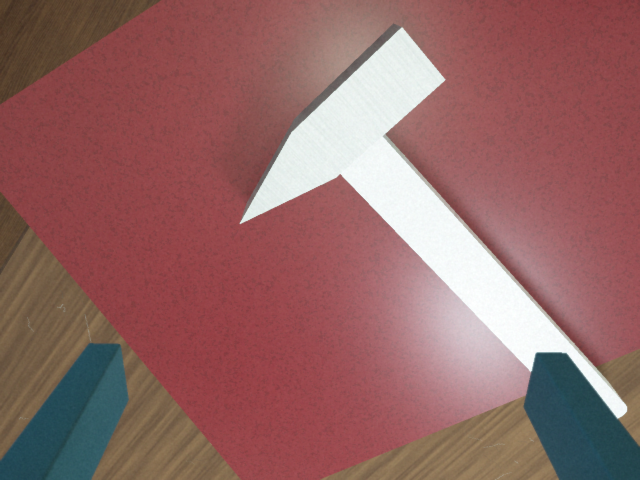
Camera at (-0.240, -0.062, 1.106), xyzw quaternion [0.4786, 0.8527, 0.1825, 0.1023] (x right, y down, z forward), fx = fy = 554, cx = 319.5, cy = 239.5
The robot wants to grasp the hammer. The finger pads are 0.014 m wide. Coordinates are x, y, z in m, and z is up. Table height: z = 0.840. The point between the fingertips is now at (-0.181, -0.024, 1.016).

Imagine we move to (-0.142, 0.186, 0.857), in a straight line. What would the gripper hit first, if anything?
Nothing
